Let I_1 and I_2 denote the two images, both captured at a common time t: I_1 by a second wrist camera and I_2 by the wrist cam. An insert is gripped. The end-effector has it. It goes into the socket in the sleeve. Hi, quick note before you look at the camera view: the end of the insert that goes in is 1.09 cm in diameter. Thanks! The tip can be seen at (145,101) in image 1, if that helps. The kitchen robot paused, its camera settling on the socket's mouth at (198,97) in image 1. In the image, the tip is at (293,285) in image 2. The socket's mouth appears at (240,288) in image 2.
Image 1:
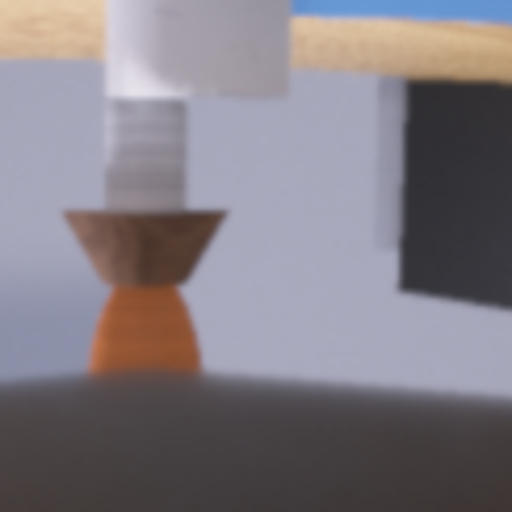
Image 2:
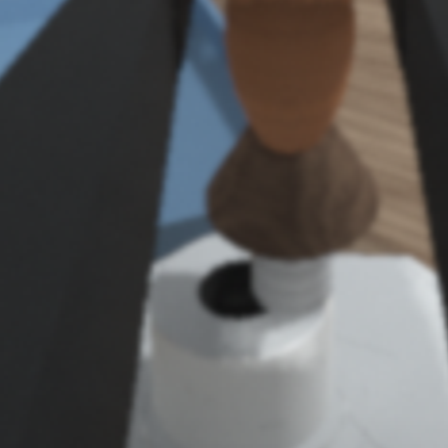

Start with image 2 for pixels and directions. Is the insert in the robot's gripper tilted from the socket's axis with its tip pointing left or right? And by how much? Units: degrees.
0°
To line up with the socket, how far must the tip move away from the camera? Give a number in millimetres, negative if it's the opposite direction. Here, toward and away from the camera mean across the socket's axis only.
+0.5
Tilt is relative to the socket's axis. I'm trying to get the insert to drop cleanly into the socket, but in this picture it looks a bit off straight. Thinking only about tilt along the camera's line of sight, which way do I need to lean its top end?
Away from the camera
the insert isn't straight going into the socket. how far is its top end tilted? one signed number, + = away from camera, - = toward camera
-5°
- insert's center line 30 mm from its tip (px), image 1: (145,323)
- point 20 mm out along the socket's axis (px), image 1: (197,243)
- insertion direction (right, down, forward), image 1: [0.01, -0.96, -0.28]
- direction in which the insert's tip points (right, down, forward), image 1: [0.00, -0.98, -0.19]
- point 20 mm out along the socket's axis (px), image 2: (236,155)
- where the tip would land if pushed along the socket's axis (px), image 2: (293,289)
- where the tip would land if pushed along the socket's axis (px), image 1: (145,97)
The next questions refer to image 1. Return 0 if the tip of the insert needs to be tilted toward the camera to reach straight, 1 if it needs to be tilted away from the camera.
0
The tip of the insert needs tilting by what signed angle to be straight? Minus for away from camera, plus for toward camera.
+5°
